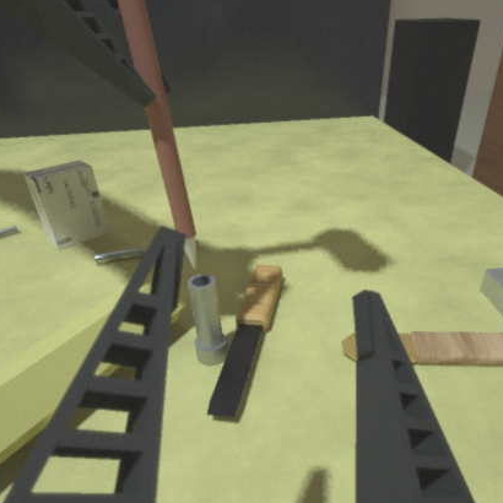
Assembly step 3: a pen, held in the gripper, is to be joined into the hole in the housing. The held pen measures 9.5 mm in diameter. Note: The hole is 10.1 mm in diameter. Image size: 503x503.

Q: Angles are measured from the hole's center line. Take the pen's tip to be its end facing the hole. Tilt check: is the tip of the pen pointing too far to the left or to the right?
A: right
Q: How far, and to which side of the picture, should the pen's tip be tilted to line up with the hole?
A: 4° to the left
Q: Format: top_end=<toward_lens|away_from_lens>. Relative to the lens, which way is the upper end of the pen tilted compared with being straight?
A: top_end=away_from_lens
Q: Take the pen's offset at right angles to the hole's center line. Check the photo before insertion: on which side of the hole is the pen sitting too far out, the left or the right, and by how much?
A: The left, 2.5 mm
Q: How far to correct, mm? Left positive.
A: -2.5 mm
